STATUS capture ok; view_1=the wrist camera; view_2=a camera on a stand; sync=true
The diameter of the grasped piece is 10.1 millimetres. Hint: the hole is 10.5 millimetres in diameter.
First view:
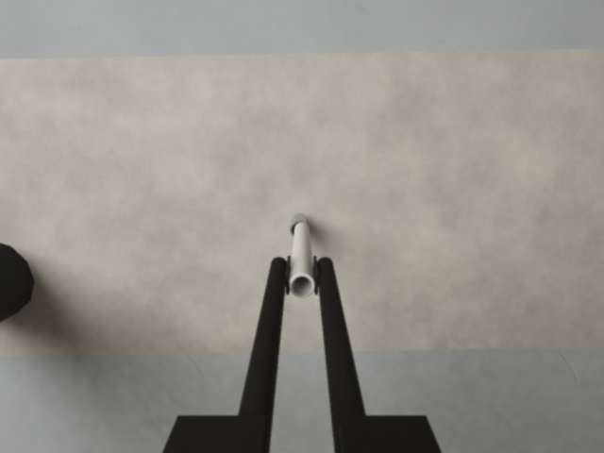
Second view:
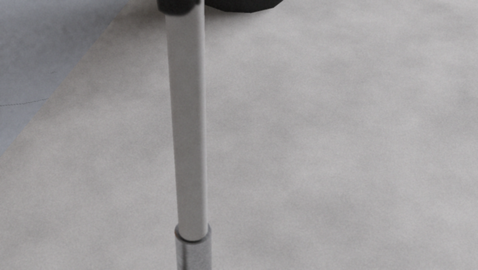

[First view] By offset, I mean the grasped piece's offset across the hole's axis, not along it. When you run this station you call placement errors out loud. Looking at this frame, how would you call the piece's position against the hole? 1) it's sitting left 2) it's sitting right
2
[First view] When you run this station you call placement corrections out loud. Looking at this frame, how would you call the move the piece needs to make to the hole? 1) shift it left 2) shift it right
1
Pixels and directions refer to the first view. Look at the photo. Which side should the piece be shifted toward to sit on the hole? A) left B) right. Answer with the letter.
A
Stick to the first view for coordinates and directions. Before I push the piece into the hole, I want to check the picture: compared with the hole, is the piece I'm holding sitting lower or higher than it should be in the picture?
higher
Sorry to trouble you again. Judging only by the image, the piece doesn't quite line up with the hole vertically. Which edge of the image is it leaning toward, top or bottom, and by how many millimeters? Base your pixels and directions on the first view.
Top, 0.8 mm
